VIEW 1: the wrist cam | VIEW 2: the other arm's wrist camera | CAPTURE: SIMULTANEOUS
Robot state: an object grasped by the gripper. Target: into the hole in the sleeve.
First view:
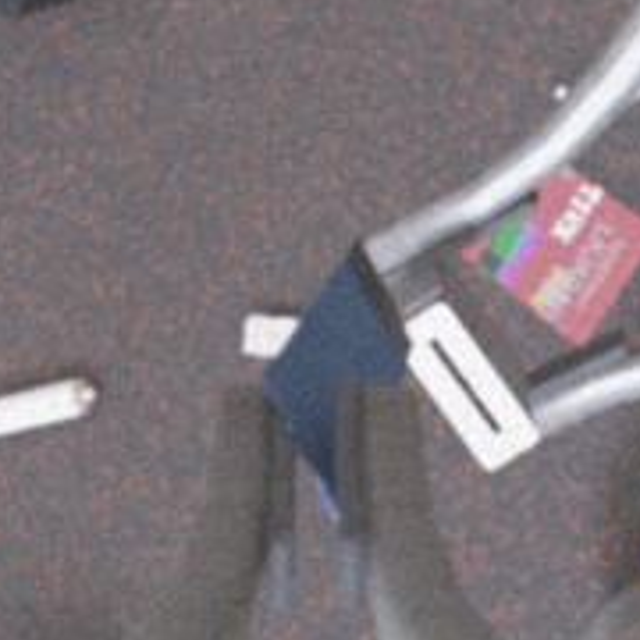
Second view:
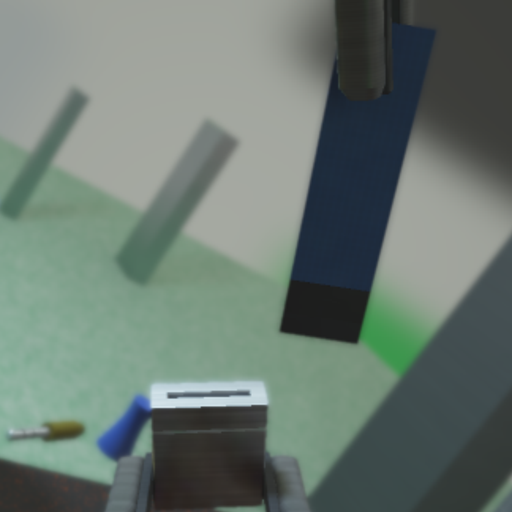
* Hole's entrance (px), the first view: (465, 387)
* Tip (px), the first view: (386, 291)
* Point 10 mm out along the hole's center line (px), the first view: (469, 420)
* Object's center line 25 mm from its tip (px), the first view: (352, 354)
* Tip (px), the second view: (318, 338)
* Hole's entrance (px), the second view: (208, 394)
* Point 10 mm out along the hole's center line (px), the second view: (209, 346)
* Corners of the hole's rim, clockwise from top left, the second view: (168, 393), (248, 390), (249, 395), (168, 397)
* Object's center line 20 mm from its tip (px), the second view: (343, 228)
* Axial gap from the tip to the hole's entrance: 12 mm
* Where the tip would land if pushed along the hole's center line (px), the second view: (313, 395)
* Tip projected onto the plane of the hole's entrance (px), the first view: (387, 258)
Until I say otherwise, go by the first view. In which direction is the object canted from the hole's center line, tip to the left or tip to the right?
Right
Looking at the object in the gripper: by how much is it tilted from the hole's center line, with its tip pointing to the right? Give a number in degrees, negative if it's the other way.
7
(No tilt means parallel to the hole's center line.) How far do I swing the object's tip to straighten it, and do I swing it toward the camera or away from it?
5°, toward the camera
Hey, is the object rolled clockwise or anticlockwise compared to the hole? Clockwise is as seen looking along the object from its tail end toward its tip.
Clockwise
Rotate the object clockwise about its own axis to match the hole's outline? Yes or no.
No
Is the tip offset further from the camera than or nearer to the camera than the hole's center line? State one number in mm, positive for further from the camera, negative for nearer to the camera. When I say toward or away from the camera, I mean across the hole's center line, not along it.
-17
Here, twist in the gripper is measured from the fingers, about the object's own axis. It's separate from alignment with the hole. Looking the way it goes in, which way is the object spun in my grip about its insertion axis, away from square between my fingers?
Counterclockwise
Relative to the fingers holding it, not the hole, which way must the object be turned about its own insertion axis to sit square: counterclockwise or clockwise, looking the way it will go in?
Clockwise
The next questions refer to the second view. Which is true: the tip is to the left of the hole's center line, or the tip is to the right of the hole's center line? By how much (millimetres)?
Right, 19 mm
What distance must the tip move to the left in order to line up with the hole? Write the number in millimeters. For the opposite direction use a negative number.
19
